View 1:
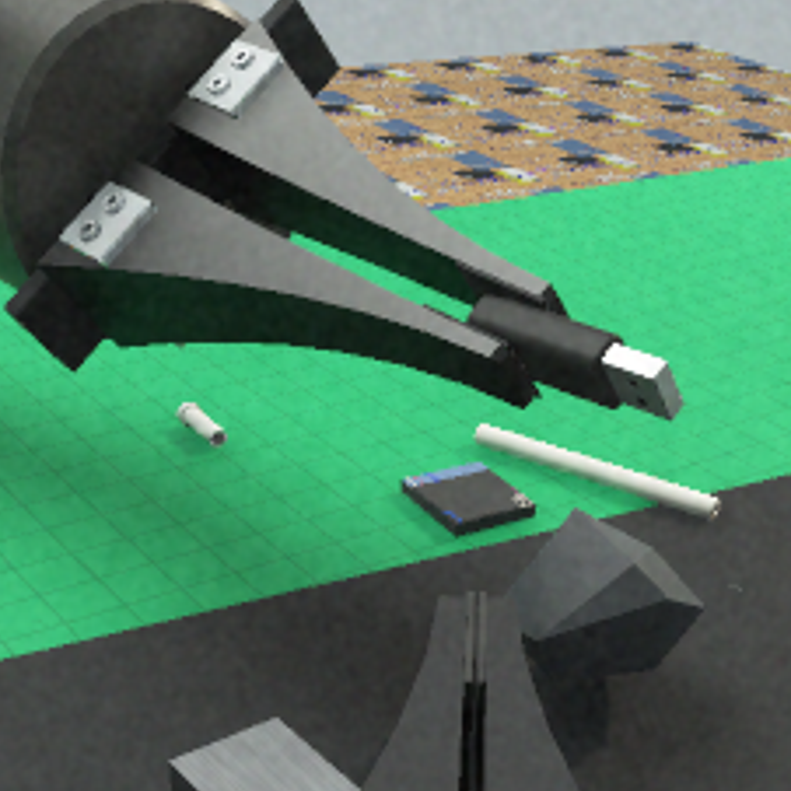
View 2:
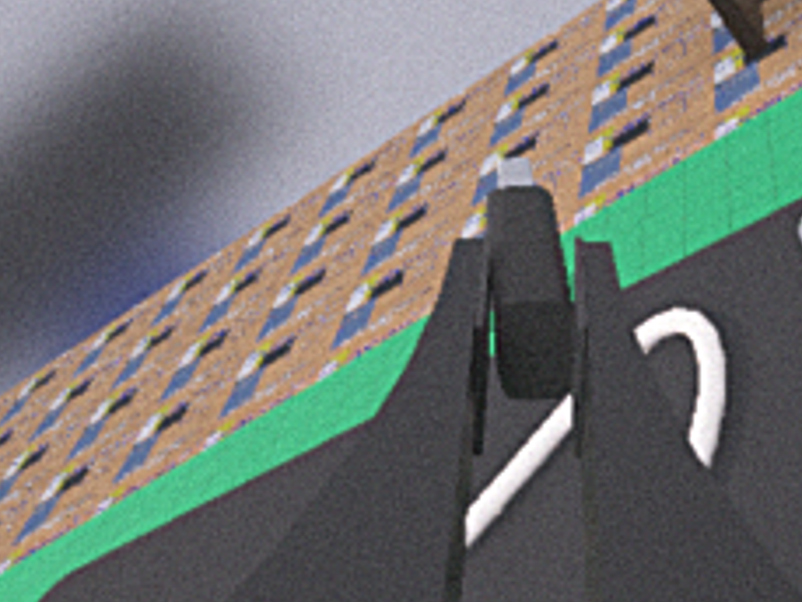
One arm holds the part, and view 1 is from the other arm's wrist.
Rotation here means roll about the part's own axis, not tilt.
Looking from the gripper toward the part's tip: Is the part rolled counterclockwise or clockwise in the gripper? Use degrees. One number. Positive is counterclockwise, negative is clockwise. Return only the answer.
3
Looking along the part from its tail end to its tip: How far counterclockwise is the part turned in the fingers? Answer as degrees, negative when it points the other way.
3
